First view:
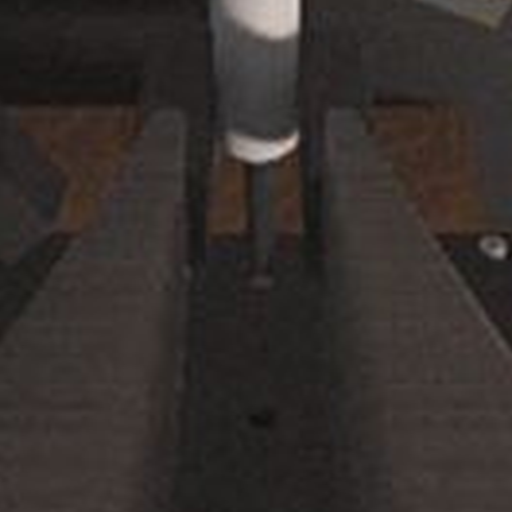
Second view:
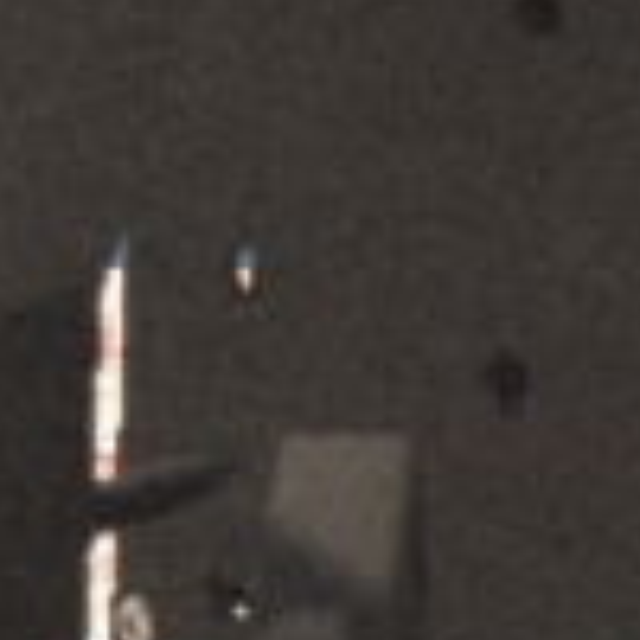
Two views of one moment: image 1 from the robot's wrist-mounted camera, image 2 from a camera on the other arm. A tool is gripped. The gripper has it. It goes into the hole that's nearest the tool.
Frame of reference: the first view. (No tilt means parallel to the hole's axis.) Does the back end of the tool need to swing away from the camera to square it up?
Yes
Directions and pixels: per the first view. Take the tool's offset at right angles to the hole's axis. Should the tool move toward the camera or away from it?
away
